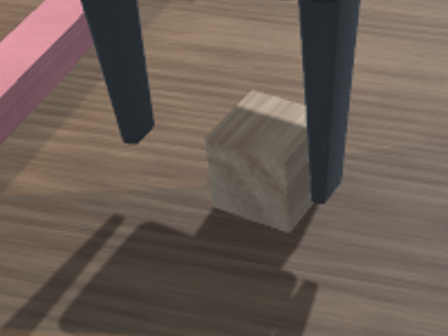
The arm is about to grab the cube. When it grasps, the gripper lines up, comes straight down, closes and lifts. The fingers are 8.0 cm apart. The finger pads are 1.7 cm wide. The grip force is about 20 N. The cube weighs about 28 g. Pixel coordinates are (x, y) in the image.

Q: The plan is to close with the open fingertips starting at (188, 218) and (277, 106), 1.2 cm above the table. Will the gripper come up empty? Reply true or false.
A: false
